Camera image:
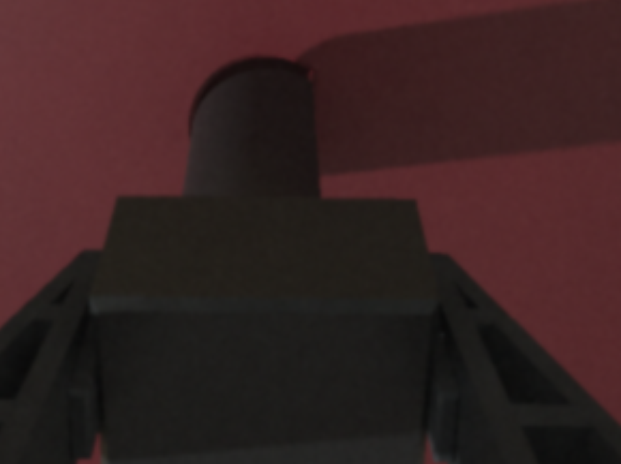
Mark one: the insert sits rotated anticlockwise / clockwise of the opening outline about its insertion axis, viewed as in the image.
anticlockwise

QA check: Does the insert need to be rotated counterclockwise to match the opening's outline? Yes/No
No

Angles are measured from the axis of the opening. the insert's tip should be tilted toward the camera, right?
no

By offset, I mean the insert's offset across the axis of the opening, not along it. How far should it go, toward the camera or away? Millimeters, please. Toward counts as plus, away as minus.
-2 mm

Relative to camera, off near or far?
Near
